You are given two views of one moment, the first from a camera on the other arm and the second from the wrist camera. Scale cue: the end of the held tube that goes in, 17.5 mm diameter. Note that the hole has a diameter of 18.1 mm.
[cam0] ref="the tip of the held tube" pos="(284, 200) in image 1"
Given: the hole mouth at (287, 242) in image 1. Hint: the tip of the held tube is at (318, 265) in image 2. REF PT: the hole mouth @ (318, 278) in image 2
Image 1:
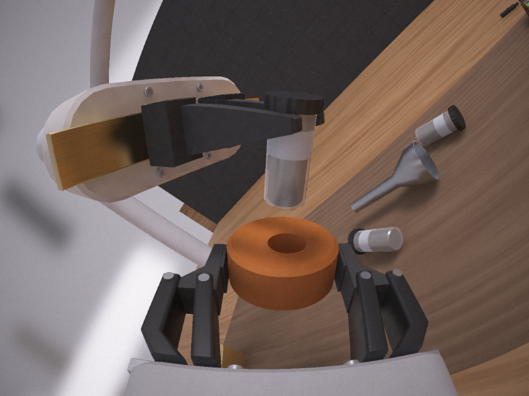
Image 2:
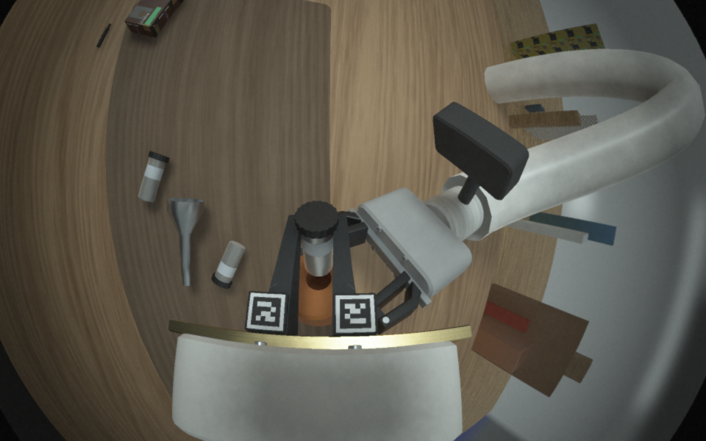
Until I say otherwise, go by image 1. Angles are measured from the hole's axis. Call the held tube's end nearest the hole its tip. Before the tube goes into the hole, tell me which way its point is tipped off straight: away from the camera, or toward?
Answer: Away
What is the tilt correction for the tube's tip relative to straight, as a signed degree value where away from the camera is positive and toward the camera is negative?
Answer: -6.9°
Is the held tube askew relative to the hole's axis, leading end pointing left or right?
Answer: Left
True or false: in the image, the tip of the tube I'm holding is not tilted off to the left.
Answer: False
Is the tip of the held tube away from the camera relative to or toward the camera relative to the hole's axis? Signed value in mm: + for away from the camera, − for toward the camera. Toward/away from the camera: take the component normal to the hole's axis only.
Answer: -1.8
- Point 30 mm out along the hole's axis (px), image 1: (289, 180)
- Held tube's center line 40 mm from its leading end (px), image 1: (293, 105)
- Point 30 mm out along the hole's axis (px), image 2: (313, 257)
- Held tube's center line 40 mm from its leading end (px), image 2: (316, 220)
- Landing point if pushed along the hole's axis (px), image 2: (322, 279)
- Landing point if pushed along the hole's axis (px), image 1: (283, 244)
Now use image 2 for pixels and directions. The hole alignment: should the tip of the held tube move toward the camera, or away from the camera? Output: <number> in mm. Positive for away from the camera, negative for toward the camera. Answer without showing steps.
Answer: 1.4
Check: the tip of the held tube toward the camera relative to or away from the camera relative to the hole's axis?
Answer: Toward
